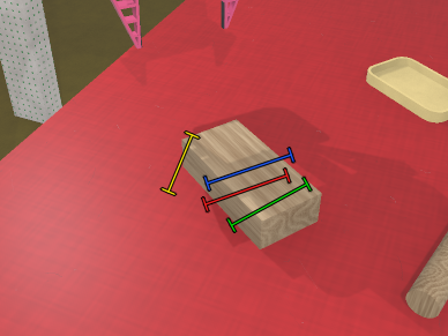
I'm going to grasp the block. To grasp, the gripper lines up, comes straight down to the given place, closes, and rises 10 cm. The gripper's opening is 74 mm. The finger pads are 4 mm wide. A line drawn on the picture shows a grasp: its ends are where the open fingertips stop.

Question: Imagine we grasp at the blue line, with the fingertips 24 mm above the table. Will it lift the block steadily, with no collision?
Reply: Yes
